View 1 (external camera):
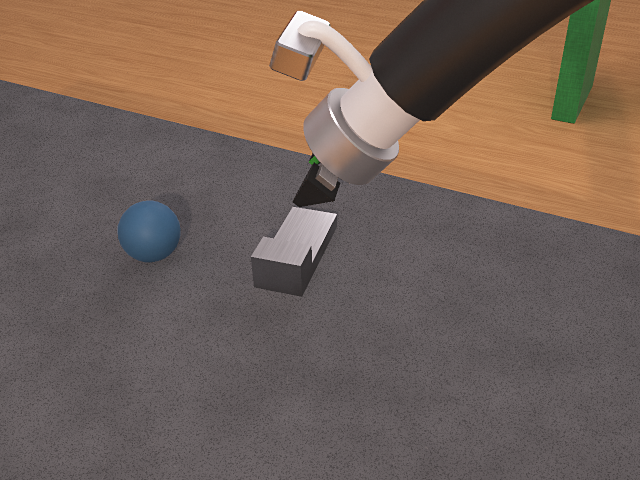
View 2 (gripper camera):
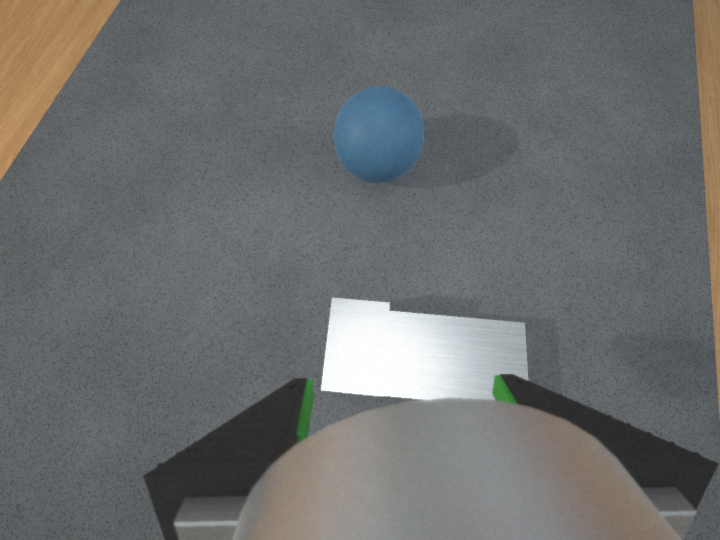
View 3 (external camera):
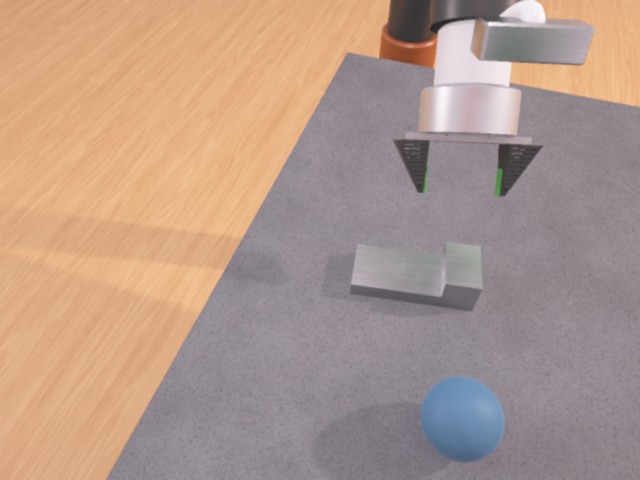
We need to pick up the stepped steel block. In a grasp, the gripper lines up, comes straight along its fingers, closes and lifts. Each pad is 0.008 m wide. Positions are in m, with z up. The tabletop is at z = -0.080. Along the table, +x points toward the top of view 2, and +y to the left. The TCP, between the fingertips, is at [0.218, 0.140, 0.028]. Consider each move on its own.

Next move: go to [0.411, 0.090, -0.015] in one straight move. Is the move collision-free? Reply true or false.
true

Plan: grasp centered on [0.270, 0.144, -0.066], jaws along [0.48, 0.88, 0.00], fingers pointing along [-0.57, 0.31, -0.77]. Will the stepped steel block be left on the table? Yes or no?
Yes

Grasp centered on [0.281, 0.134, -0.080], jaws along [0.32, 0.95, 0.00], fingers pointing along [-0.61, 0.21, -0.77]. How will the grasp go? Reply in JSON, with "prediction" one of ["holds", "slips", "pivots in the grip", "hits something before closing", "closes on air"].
{"prediction": "hits something before closing"}
